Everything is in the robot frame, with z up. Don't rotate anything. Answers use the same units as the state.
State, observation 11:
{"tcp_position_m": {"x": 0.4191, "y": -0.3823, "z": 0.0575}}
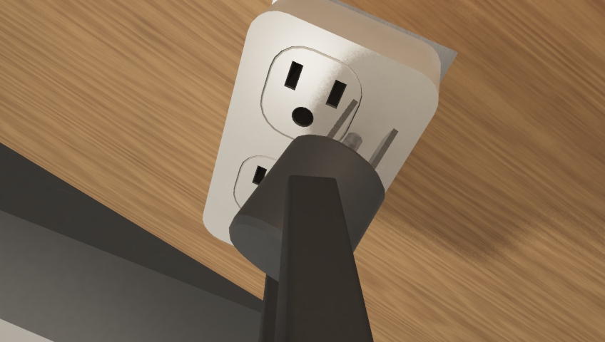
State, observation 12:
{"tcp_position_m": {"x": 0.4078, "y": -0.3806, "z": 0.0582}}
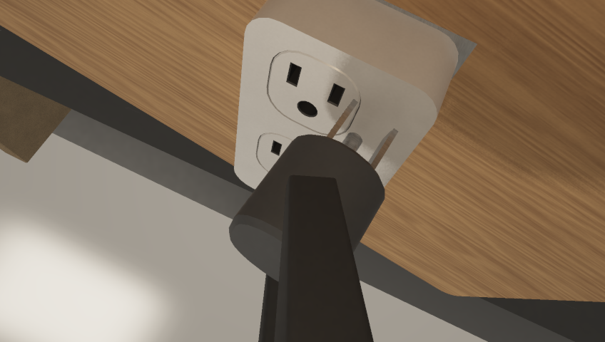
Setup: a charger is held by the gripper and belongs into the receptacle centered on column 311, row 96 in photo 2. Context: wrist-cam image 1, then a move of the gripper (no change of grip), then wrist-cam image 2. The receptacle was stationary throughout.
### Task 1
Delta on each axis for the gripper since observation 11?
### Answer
{"x": -0.0113, "y": 0.0017, "z": 0.0007}
